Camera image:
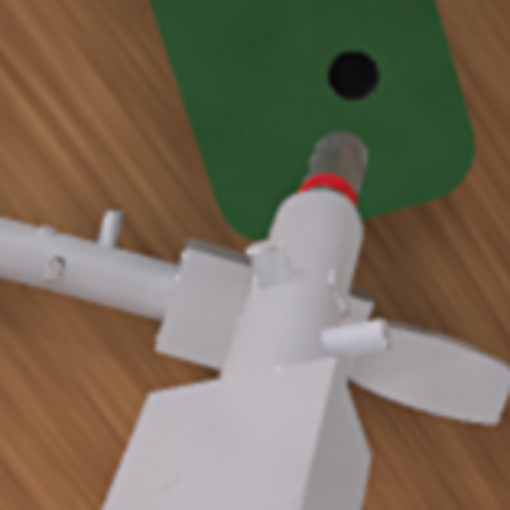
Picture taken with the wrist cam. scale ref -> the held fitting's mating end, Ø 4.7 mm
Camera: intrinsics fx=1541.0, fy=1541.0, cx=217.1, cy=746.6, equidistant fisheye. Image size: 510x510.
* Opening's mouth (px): (353, 75)
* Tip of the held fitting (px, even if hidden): (342, 151)
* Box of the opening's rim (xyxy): [328, 51, 378, 99]
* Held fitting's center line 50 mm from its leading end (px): (244, 478)

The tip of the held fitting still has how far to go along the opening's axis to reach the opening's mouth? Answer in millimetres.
Unclear when looking along the axis: roughly 27 to 44 mm. A look from the side would help.
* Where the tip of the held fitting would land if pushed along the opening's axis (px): (323, 125)

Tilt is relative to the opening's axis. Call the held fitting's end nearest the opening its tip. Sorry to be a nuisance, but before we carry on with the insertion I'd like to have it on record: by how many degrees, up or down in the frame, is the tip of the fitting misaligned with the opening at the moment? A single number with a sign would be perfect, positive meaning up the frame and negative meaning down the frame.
+19°

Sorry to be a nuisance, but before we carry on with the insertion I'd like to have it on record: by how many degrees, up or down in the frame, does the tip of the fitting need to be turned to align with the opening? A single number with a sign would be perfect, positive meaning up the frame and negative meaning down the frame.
-19°

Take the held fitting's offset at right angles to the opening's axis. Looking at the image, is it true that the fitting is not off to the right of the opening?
Yes

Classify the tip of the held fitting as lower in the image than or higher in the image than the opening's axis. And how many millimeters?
Lower, 5.5 mm

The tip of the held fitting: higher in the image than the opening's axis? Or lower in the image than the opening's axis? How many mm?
Lower, 5.5 mm

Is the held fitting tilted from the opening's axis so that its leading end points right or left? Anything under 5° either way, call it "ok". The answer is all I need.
Right

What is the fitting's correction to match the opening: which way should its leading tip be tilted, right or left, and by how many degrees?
Left, 10 degrees
